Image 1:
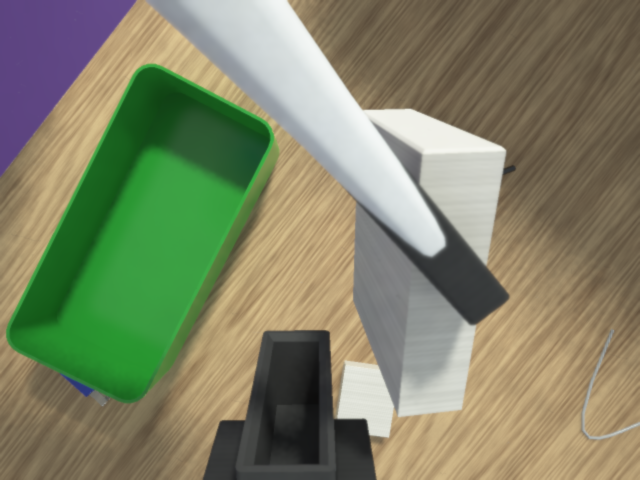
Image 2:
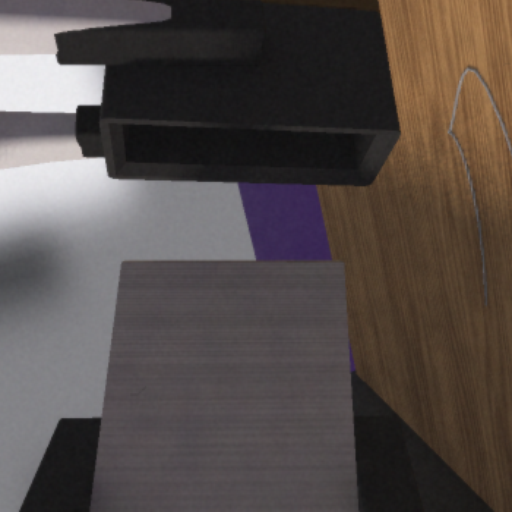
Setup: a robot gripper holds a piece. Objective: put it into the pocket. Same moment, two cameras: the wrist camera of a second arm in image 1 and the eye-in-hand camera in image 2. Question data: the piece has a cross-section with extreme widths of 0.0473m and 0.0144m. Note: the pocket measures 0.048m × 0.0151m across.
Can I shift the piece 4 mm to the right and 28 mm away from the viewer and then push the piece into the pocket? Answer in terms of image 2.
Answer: No. That move goes the wrong way. Swing the piece's rear end 3° to the right, pivoting on its leading end. Roll it 8° clockwise, as seen from its rear end. Move the piece 4 mm to the right and 28 mm toward the viewer. Then push it straight in.
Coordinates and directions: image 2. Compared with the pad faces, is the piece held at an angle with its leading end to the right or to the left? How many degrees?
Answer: 0°
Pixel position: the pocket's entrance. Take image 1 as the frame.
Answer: [292, 386]
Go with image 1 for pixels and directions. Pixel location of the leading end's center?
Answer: [397, 347]
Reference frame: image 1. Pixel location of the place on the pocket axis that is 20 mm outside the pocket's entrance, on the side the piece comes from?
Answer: [289, 324]
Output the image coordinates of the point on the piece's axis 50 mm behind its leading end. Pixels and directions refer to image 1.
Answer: [413, 162]
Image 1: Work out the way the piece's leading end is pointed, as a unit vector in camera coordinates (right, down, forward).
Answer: [0.00, 0.91, 0.41]
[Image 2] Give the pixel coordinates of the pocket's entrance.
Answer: [249, 155]
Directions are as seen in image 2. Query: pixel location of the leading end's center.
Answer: [234, 271]
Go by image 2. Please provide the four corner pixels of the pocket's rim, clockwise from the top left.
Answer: [120, 129], [379, 140], [358, 177], [125, 170]
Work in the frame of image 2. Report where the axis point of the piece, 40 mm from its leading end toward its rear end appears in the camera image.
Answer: [228, 471]
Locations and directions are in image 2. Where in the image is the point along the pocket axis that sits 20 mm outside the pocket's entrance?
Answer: [252, 252]
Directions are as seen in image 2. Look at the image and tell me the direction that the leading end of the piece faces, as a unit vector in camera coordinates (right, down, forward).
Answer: [-0.01, -0.86, 0.50]
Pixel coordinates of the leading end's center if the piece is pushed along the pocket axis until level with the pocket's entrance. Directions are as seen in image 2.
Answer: [233, 217]
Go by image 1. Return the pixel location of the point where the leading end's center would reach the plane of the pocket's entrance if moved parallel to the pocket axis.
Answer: [394, 386]
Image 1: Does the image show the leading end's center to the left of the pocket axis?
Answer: No
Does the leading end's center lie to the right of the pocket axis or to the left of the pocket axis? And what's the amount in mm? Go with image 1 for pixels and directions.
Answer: Right, 28 mm
